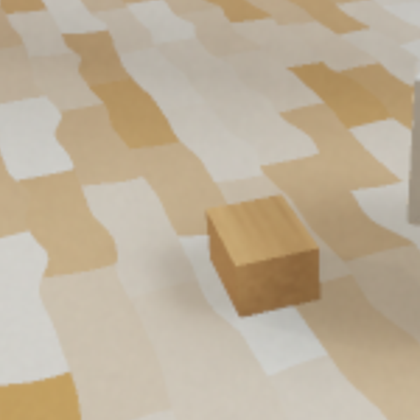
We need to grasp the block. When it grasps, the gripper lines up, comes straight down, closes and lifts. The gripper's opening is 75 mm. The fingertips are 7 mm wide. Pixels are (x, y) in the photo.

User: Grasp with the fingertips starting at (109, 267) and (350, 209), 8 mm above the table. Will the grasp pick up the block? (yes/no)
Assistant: yes
